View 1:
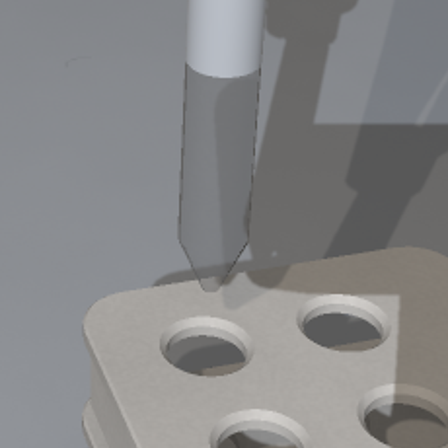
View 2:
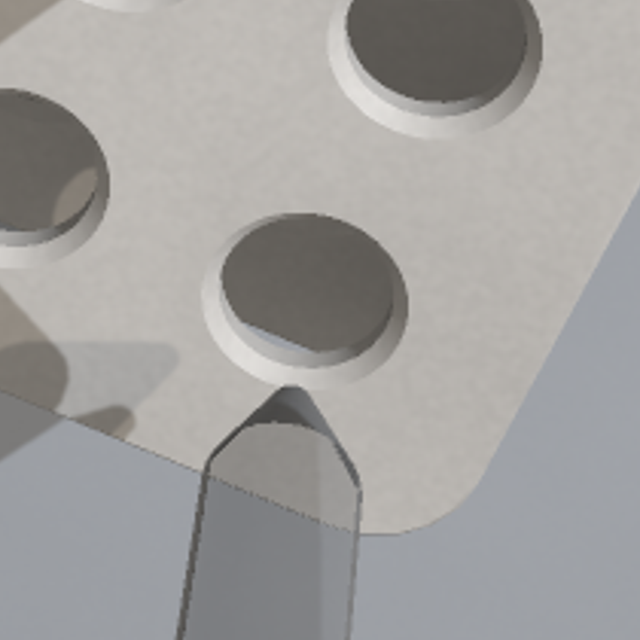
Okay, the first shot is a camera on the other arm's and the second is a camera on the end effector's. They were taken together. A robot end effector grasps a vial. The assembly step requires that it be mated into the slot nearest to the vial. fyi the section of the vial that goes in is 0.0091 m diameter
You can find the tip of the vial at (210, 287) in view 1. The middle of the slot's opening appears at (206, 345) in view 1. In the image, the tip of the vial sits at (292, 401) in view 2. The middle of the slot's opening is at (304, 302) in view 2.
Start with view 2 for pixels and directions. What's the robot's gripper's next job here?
It's lined up and straight, so slide it straight in.
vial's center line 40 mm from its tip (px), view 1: (225, 17)
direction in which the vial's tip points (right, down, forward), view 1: [0.03, 0.85, 0.53]
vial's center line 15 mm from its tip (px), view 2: (271, 572)
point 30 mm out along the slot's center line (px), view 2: (261, 636)
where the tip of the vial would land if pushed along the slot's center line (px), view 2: (304, 302)
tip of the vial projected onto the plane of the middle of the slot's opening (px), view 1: (206, 345)
